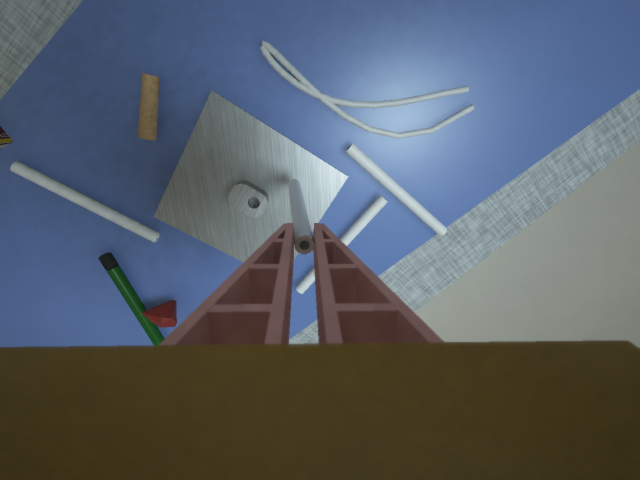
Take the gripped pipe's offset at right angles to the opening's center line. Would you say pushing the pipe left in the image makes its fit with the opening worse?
No

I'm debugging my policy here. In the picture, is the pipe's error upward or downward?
Upward

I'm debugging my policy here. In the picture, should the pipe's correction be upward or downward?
Downward

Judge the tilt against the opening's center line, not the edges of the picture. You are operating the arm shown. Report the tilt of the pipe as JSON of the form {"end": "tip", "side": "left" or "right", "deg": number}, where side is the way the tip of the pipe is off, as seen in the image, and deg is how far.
{"end": "tip", "side": "left", "deg": 3}

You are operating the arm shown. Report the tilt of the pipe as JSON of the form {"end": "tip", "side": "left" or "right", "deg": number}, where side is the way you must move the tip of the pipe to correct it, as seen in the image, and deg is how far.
{"end": "tip", "side": "right", "deg": 3}
